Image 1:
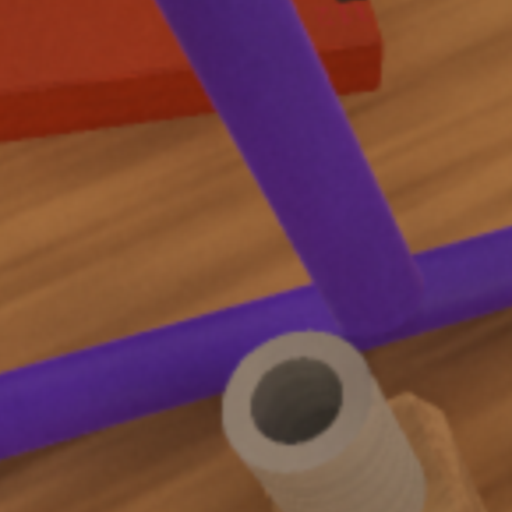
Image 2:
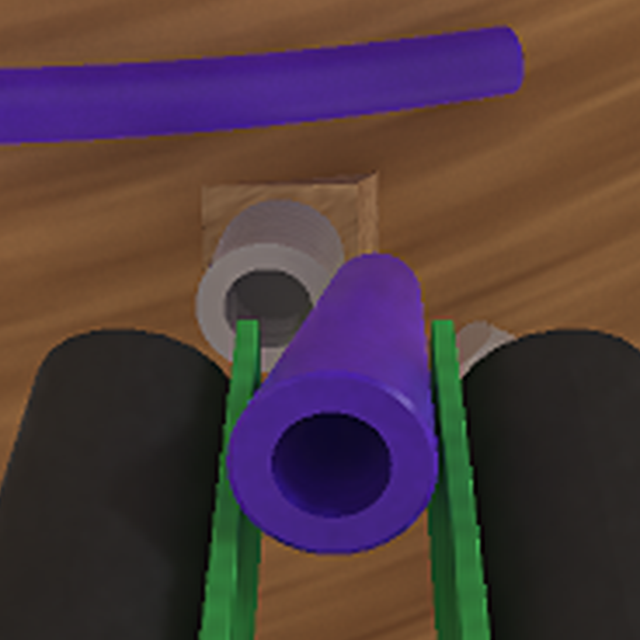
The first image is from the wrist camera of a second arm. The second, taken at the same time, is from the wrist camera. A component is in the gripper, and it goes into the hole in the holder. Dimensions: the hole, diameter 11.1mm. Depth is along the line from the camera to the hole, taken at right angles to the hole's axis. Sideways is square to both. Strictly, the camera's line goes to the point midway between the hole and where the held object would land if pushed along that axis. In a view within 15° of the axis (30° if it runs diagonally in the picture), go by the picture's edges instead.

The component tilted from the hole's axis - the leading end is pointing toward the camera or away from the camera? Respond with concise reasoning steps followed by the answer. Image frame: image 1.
If it were straight, the component would be seen about 34° from end-on
It's seen about 45° from end-on
Its back end leans 45 - 34 = 11° away from the camera, so its leading end points toward the camera
Answer: Toward
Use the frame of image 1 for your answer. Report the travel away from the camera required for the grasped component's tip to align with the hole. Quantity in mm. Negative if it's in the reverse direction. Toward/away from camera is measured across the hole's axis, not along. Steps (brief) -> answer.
Image 1: leading end at (377, 297), hole at (296, 400)
Image 2: leading end at (375, 295), hole at (268, 308)
Let g be the gap along the axis, d the offset away from image 1's camera, and s the offset to the right in image 1
s ≈ 13.5 mm
In image 1 it looks 4.7 mm out along the axis: 0.53 g + 0.84 d - 0.06 s = 4.7
In image 2 it looks -4.5 mm out along the axis: 0.3 g - 0.89 d - 0.34 s = -4.5
Solving: g = 6.9 mm, d = 2.2 mm
Answer: -2.2
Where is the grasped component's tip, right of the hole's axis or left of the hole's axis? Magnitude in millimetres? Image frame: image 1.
13.5 mm right
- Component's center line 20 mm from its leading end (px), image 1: (312, 172)
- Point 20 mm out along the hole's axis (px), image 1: (239, 313)
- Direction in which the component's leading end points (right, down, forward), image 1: [0.36, 0.52, 0.78]
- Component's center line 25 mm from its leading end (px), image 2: (369, 318)
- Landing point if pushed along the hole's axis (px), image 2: (374, 280)
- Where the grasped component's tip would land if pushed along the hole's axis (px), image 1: (391, 327)
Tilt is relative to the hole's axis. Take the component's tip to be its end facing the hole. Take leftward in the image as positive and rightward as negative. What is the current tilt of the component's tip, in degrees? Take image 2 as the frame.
-3°
